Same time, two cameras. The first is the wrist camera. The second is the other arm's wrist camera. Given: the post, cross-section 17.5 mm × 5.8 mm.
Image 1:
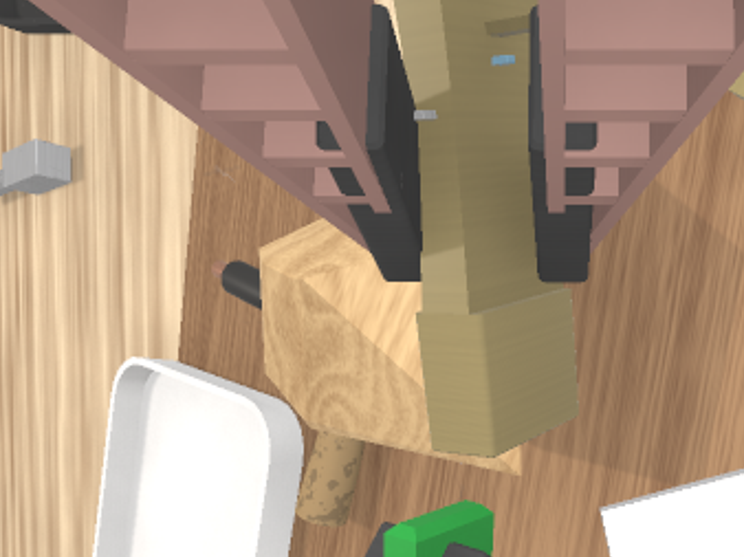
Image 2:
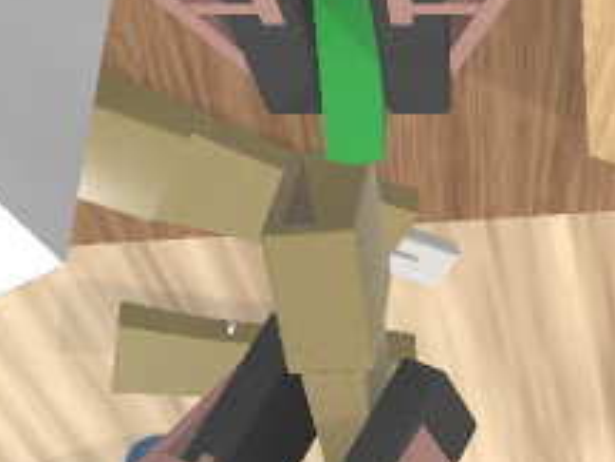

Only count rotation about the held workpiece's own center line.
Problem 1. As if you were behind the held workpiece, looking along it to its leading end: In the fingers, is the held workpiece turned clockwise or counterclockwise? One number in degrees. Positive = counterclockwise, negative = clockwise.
-31
